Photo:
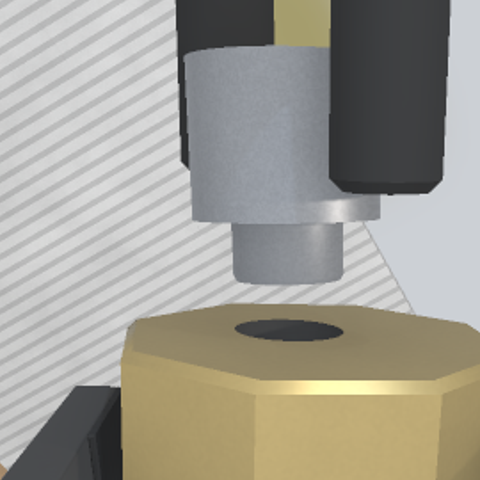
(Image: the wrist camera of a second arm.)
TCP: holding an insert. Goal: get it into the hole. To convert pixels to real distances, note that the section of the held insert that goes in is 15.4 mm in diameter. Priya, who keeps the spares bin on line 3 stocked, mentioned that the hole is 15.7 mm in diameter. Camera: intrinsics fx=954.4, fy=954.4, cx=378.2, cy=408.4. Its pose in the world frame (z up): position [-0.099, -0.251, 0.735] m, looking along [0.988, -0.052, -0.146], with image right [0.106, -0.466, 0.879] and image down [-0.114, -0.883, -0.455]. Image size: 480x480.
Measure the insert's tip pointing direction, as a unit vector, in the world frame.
[0.13, -0.87, -0.47]
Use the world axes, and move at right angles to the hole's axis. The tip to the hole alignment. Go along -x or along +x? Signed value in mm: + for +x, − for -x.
1
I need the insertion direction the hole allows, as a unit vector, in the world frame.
[0.16, -0.84, -0.52]
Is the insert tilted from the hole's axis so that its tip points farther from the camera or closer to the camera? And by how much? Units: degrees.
2 deg closer
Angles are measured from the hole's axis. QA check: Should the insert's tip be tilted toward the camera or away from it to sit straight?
The tip should be tilted 2° away from the camera.
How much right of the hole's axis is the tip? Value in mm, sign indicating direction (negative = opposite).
0
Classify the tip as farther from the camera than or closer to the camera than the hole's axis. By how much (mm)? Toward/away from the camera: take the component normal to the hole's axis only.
1 mm closer
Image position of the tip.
x=288, y=279
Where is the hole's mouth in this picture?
x=289, y=329
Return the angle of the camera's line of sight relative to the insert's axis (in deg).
84
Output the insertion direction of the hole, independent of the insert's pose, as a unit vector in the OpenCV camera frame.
[-0.05, 0.96, 0.27]
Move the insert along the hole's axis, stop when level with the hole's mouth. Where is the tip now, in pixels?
x=287, y=331
